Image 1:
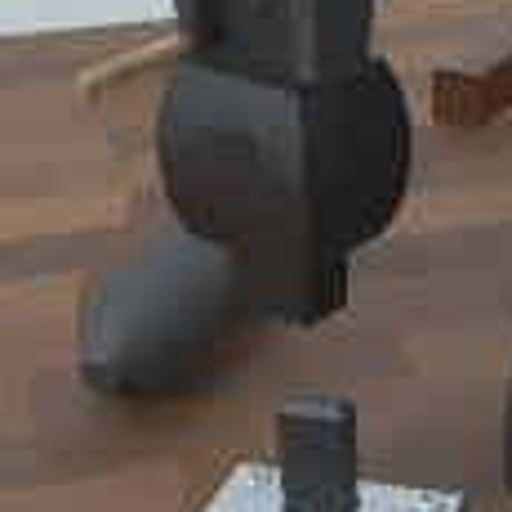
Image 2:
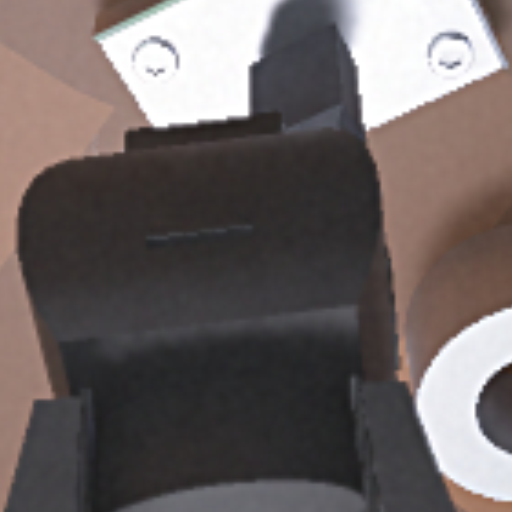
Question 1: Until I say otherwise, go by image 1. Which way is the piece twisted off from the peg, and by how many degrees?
Clockwise, 21°
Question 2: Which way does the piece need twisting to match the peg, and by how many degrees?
Counterclockwise, 21°
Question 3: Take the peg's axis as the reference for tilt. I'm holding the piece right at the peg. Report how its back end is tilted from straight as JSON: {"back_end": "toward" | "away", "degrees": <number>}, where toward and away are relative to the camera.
{"back_end": "toward", "degrees": 2}
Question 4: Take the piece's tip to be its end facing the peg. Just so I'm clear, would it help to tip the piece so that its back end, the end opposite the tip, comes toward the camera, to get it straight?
No
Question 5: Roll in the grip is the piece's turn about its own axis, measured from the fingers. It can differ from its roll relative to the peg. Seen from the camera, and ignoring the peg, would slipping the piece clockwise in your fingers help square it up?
Yes
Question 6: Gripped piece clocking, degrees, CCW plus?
+5°
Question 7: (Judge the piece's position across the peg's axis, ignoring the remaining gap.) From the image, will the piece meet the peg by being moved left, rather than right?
No
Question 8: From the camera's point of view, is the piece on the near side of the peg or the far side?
The far side.
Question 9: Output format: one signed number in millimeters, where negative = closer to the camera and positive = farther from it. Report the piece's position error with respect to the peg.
11.5
